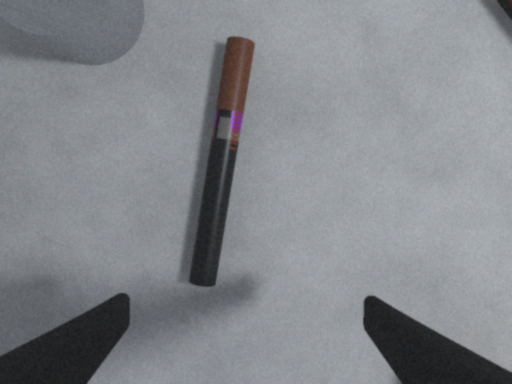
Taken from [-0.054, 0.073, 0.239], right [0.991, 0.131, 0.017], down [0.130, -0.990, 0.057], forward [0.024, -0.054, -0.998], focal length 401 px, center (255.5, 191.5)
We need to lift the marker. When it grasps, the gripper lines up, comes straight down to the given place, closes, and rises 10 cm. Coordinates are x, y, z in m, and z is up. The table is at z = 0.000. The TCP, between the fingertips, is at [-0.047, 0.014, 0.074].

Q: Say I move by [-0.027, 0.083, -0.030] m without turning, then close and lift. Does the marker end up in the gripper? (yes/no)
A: no
